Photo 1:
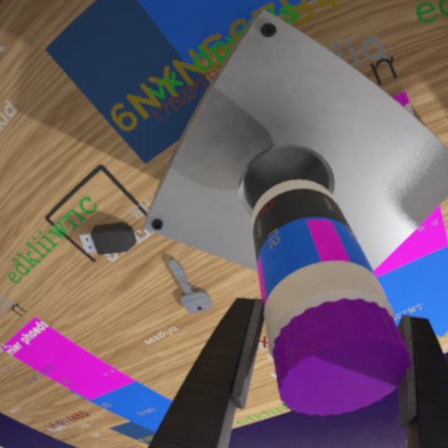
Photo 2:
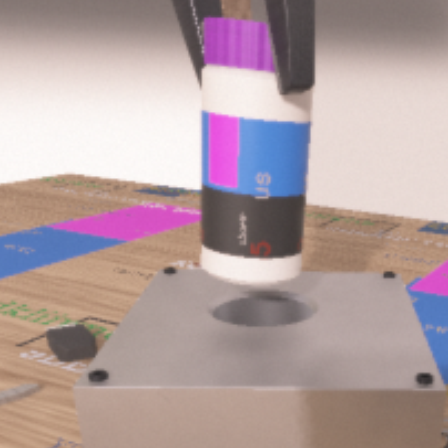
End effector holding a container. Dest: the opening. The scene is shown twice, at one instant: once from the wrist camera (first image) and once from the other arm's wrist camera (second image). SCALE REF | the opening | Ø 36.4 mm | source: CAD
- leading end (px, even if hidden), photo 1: (294, 217)
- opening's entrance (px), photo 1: (287, 188)
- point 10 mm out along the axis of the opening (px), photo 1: (290, 201)
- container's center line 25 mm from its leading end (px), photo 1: (307, 254)
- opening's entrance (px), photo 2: (263, 307)
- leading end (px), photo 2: (251, 272)
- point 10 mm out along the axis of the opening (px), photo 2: (262, 280)
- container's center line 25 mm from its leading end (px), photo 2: (254, 199)
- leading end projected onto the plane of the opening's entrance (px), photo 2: (253, 310)
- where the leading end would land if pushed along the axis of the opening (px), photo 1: (290, 198)
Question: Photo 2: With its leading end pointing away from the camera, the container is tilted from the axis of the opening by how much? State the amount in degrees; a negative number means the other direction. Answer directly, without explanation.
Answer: 0
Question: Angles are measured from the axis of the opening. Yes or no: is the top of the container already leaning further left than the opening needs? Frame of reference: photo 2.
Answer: no
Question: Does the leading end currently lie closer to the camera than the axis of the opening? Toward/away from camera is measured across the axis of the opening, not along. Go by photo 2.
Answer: yes
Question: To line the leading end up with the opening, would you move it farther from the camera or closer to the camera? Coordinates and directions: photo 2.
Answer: farther
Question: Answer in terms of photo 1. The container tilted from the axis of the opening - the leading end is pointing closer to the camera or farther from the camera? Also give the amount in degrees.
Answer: 3° farther
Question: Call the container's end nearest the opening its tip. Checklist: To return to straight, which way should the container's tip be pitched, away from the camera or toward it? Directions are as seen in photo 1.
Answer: The tip should be pitched 3° toward the camera.
